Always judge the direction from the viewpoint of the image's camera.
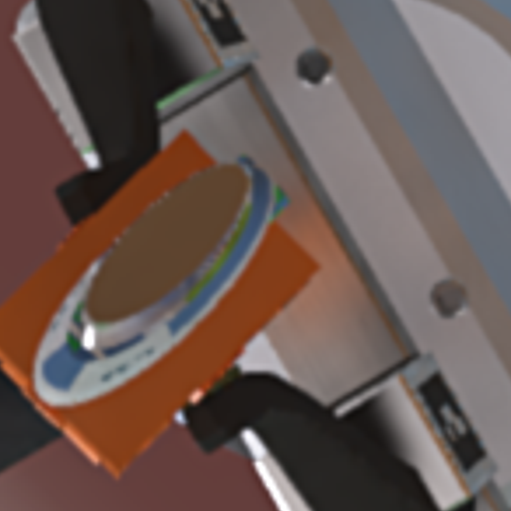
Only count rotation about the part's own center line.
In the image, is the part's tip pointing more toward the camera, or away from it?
Toward
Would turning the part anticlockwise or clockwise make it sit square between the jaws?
Clockwise
